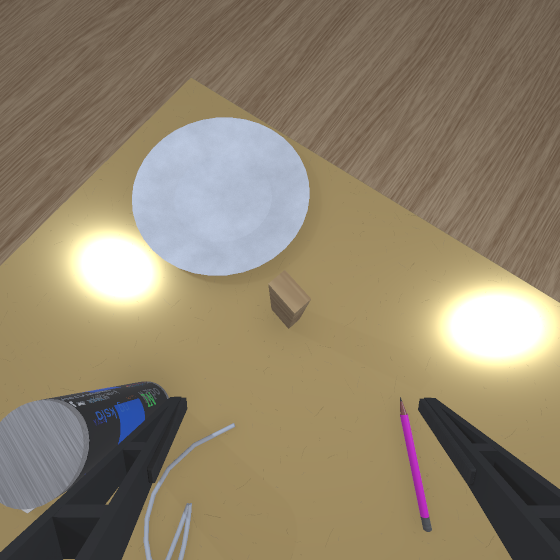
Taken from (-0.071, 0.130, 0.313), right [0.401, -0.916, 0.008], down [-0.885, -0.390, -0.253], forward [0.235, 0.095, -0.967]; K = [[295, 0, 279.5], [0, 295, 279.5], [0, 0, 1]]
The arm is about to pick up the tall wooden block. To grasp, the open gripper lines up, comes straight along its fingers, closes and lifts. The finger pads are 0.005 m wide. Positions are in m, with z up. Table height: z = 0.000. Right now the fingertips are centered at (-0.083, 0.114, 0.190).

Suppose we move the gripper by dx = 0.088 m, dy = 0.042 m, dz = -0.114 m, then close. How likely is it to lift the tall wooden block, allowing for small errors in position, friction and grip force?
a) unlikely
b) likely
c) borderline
c

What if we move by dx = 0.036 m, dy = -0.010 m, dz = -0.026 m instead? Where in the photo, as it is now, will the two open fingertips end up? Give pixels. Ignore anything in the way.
(253, 332) and (433, 333)

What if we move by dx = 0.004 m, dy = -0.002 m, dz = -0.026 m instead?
(211, 387) and (399, 388)

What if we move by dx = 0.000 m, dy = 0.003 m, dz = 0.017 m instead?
(165, 407) and (434, 408)

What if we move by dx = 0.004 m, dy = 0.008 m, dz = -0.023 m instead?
(190, 379) and (381, 380)
